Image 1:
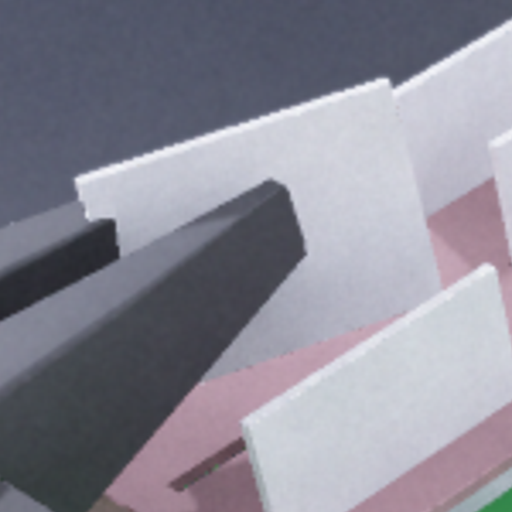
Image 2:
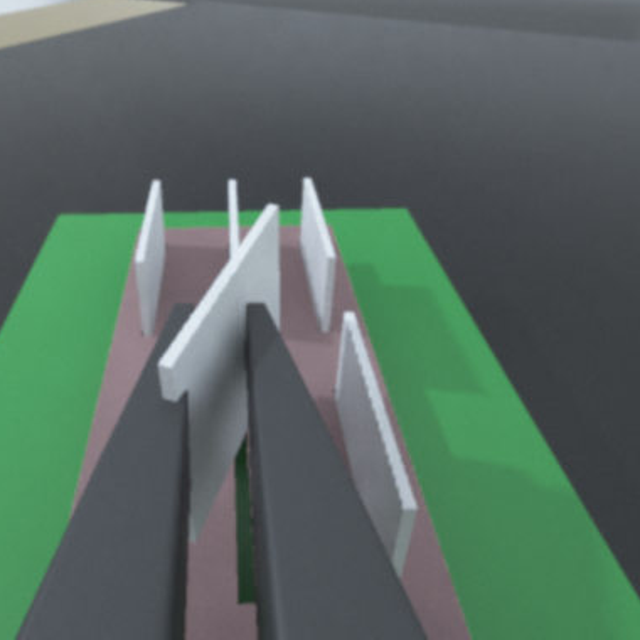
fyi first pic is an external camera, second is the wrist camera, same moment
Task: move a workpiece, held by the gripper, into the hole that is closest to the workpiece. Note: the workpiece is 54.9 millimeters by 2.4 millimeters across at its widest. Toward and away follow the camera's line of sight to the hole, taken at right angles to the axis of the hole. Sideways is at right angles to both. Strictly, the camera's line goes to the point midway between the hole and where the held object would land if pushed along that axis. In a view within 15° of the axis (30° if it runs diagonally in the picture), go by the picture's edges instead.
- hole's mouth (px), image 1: [296, 408]
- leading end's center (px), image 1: [297, 347]
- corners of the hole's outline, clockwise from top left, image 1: [165, 485], [409, 328], [422, 335], [178, 493]
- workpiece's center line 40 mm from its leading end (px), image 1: [242, 159]
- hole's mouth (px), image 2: [242, 479]
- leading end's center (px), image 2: [240, 433]
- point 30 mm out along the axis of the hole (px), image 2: [241, 386]
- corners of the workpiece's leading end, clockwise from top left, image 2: [271, 355], [279, 357], [196, 543], [184, 539]
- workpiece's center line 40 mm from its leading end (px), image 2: [231, 294]
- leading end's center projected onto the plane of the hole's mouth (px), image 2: [240, 467]
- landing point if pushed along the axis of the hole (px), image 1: [310, 398]

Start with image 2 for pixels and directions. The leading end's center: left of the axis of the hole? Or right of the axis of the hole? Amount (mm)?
left, 0.5 mm

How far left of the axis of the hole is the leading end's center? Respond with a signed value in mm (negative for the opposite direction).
+0.5

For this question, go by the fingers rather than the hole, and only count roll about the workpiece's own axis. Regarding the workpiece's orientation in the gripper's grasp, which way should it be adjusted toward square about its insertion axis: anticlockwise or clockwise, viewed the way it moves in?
Anticlockwise

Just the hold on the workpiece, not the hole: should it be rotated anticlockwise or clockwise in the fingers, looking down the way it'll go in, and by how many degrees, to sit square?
Anticlockwise, 22°

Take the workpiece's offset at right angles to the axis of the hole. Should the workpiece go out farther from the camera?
No

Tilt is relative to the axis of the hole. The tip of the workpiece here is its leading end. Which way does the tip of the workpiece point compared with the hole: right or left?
Right

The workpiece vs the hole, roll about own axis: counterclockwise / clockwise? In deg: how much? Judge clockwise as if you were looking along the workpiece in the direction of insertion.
clockwise, 22°

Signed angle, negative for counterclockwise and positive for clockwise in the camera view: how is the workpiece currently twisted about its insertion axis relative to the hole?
22°
